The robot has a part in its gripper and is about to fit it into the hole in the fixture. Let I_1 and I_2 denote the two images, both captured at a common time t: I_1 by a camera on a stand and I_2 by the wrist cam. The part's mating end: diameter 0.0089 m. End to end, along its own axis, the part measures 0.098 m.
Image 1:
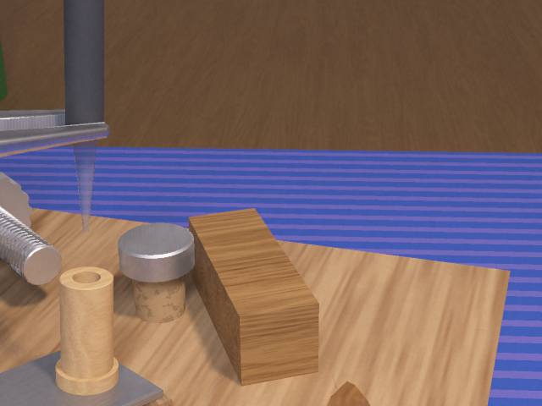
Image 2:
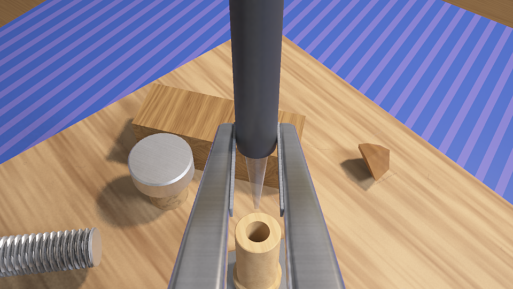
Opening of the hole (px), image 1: (86, 277)
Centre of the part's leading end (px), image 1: (85, 231)
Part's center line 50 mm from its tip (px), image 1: (84, 100)
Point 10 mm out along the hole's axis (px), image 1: (86, 253)
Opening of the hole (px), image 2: (257, 231)
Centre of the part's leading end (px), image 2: (256, 207)
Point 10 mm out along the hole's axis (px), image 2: (257, 218)
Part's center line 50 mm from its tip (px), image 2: (256, 117)
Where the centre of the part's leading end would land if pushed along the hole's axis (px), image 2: (256, 231)
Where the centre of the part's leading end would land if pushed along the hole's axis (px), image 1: (86, 276)
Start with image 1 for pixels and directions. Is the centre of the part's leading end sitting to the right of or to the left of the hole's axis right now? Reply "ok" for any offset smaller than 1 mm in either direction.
ok
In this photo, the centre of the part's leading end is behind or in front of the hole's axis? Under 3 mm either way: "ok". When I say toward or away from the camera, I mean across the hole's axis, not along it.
ok
